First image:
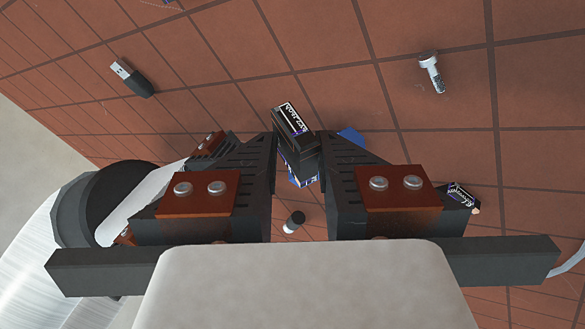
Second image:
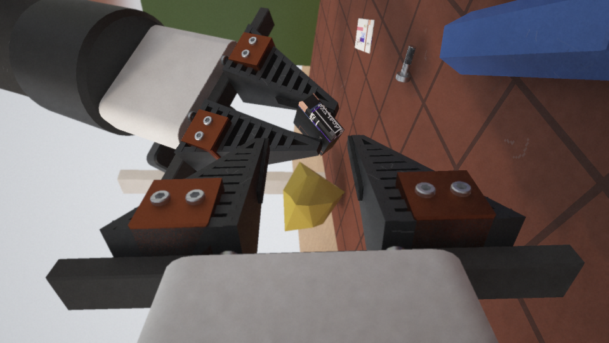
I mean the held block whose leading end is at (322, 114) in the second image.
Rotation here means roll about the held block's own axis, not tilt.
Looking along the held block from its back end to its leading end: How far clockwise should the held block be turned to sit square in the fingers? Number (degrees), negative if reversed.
27
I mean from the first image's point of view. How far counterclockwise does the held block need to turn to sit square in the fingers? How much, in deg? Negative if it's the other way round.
-27
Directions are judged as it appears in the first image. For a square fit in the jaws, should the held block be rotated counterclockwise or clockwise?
clockwise
